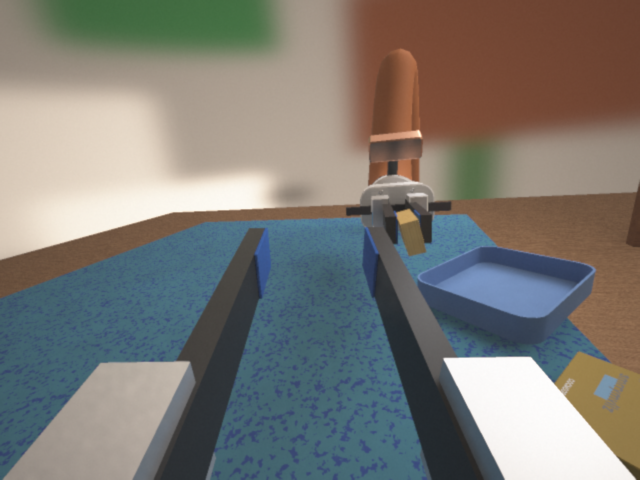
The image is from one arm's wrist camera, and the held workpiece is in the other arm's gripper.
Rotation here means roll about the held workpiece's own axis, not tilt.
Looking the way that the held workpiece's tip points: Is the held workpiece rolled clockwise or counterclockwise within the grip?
clockwise
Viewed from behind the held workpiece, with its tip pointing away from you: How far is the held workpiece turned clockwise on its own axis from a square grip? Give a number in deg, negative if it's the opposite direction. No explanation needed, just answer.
+13
